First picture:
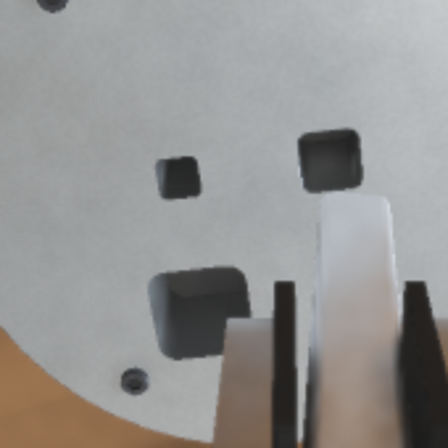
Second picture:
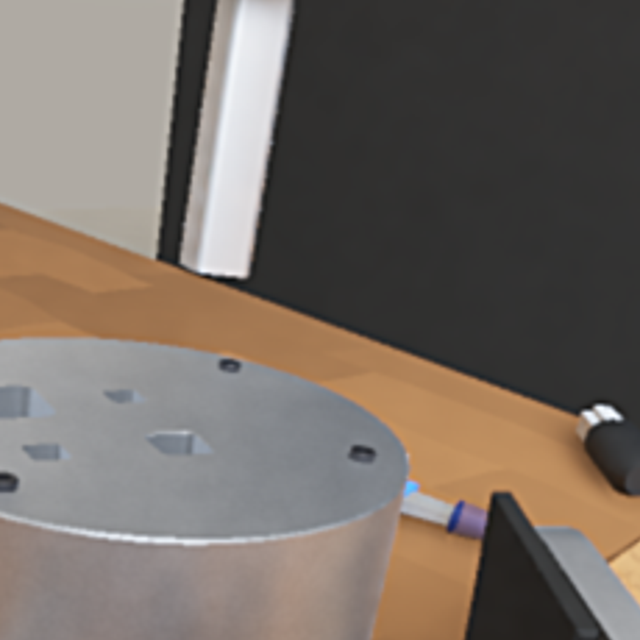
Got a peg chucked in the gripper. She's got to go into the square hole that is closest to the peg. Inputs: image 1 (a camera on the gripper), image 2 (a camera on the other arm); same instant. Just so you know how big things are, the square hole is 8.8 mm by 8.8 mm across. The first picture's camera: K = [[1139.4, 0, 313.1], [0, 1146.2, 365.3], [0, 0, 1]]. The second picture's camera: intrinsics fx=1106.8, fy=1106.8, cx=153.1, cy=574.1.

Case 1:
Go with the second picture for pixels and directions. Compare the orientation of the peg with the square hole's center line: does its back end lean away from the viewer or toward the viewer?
Away

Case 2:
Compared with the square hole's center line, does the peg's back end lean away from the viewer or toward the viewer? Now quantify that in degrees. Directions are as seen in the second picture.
5 degrees away

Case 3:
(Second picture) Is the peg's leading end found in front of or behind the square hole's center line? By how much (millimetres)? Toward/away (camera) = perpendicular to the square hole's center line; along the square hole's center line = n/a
0.7 mm in front

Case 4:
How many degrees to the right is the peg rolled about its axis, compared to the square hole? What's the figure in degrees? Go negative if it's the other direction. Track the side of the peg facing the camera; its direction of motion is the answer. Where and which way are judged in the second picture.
-10

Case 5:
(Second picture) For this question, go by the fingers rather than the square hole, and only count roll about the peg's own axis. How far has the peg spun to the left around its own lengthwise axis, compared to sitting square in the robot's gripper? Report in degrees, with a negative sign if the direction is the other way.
+4

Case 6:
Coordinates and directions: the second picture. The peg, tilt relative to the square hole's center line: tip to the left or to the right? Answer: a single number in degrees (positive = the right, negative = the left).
-2

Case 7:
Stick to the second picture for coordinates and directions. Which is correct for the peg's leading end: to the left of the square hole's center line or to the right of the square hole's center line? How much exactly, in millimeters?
1.9 mm right

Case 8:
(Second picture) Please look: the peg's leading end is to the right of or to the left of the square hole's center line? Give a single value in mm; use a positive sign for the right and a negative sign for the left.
+1.9
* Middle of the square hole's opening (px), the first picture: (330, 161)
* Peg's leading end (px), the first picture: (352, 227)
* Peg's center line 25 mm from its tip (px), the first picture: (353, 312)
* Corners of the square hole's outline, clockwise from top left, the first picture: (296, 134), (358, 127), (363, 187), (302, 193)
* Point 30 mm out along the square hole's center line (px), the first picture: (342, 249)
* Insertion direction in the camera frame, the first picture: [-0.04, -0.50, 0.87]
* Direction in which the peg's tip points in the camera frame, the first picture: [0.03, -0.45, 0.89]
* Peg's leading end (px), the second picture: (213, 269)
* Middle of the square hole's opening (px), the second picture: (179, 443)
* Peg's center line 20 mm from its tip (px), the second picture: (237, 118)
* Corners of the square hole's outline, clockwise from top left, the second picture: (141, 434), (191, 431), (217, 452), (165, 455)
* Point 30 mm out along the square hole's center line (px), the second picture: (203, 245)
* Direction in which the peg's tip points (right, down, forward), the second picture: [-0.14, 0.91, 0.39]
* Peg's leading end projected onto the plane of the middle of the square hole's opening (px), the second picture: (190, 446)
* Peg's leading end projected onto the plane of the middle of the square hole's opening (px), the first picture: (340, 151)

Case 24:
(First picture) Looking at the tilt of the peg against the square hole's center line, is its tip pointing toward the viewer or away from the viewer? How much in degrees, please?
4 degrees away

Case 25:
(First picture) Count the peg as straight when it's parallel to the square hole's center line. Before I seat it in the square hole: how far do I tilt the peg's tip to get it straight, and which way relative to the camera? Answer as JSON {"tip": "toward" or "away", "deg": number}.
{"tip": "toward", "deg": 4}

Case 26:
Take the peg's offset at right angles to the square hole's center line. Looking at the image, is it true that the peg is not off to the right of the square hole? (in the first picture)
No

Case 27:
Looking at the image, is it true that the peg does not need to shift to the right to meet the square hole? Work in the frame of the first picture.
Yes
